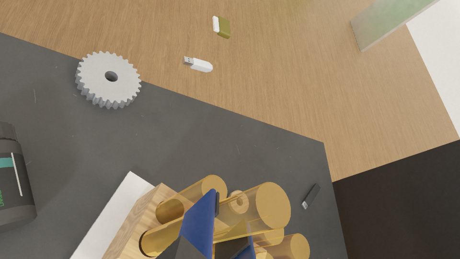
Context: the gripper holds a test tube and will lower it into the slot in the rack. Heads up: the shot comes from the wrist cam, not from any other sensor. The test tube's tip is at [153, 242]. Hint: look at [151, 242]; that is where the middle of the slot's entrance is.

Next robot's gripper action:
It's lined up and straight, so push it straight in.
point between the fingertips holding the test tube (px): [217, 218]
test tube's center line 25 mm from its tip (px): [169, 237]
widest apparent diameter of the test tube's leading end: 25 px
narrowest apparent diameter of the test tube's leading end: 22 px
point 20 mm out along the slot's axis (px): [164, 238]
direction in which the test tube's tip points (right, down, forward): [-0.56, 0.41, 0.72]
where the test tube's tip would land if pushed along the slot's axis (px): [152, 243]
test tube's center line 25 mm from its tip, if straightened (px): [169, 237]
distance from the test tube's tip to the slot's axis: 0.2 mm
